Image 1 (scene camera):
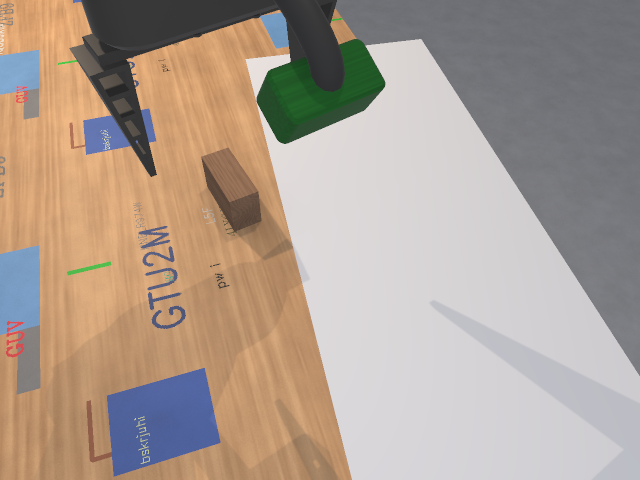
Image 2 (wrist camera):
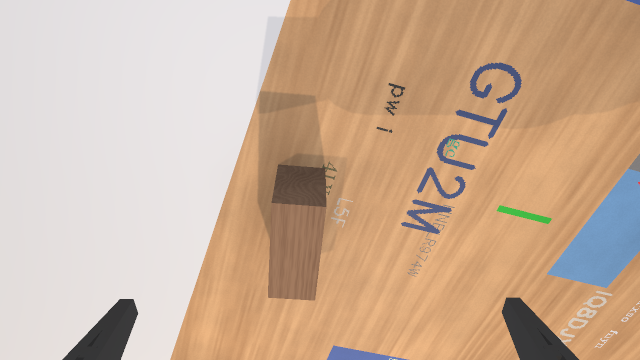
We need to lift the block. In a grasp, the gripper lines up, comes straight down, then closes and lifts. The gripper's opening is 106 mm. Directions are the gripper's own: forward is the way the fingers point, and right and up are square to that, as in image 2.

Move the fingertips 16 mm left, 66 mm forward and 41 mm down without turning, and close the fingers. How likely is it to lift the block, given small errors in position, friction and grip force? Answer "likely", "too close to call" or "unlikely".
too close to call
